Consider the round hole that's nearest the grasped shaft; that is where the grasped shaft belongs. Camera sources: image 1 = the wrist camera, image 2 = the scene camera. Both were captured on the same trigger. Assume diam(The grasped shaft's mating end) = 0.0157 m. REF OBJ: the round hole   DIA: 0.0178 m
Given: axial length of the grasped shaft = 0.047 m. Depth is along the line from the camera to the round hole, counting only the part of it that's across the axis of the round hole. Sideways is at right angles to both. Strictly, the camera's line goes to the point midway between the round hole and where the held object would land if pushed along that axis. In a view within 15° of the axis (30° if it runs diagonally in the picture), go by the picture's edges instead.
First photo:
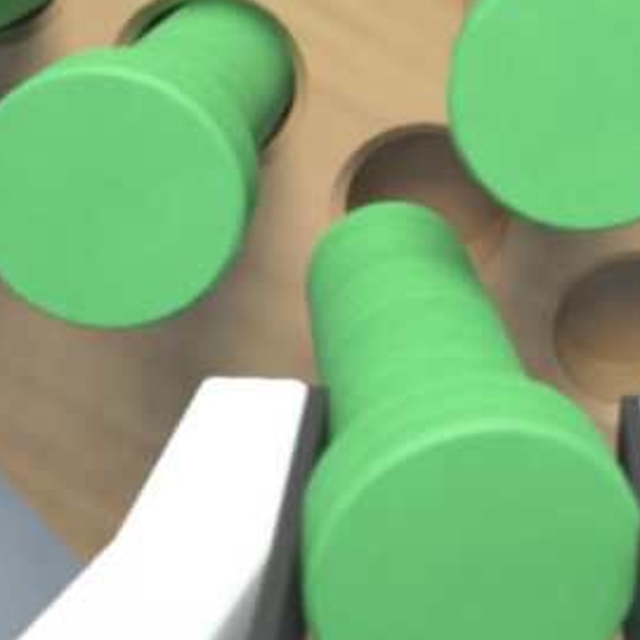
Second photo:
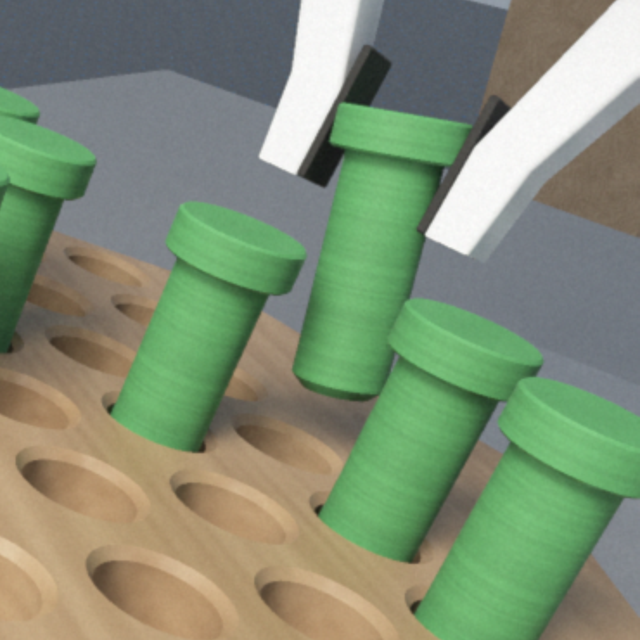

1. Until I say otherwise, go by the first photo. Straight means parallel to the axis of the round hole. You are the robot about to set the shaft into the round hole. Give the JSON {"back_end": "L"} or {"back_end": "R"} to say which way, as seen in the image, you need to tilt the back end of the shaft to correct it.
{"back_end": "L"}

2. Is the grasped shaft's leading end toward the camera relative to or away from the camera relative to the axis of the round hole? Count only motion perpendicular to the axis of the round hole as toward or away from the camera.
Away

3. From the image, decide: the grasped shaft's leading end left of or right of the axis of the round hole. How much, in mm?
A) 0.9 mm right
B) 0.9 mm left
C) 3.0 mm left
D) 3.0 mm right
C

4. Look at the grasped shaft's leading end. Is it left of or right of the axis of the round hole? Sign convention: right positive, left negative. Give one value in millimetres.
-3.0
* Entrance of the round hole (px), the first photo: (426, 216)
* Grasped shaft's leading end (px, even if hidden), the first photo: (386, 271)
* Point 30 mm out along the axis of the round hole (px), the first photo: (406, 344)
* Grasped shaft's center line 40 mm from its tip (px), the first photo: (460, 511)
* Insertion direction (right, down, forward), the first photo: [-0.02, -0.22, 0.97]
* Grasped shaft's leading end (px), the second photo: (335, 391)
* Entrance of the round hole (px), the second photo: (286, 443)
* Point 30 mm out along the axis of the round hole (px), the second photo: (361, 288)
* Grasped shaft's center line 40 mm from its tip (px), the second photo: (394, 157)
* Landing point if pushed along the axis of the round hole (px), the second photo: (305, 451)
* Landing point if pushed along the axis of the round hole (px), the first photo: (396, 226)

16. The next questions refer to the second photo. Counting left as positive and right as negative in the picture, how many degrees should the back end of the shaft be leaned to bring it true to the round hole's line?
-11°

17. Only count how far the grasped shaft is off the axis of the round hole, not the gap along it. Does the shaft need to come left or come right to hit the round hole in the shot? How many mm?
Left, 3.5 mm

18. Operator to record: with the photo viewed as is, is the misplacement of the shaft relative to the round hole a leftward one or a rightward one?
Rightward

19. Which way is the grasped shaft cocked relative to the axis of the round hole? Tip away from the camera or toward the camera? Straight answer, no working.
Toward
